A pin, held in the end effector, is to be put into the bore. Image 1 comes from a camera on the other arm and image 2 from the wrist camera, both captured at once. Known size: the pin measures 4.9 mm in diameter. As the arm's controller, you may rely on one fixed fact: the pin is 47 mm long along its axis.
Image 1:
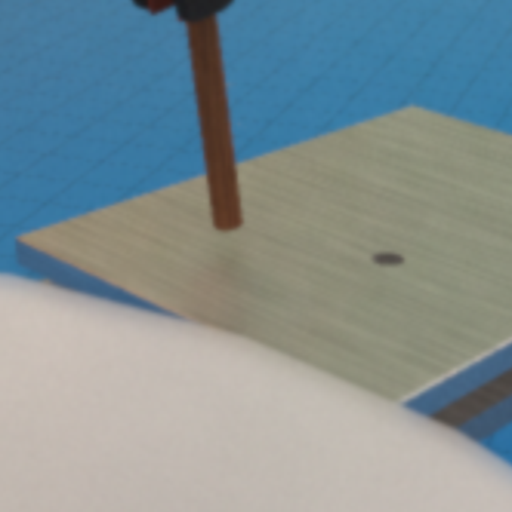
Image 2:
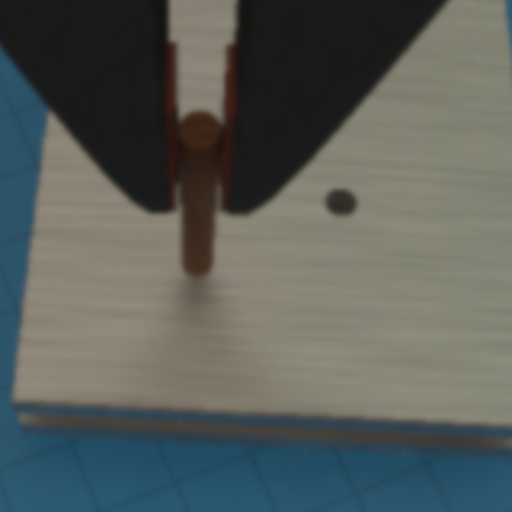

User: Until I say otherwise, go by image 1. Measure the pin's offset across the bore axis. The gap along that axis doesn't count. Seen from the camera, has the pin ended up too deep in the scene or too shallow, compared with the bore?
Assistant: Too deep
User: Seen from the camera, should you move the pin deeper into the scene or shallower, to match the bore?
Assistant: Shallower
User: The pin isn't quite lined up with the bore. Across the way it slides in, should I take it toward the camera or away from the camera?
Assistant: toward
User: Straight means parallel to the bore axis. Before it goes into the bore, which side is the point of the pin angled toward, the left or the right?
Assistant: It's angled toward the right.
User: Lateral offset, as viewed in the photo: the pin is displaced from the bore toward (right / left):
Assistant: Left
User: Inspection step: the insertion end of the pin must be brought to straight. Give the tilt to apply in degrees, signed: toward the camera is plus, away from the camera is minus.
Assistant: 7°
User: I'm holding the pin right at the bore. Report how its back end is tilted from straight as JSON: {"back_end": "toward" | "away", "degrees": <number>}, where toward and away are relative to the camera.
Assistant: {"back_end": "toward", "degrees": 7}
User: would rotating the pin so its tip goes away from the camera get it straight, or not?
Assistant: no
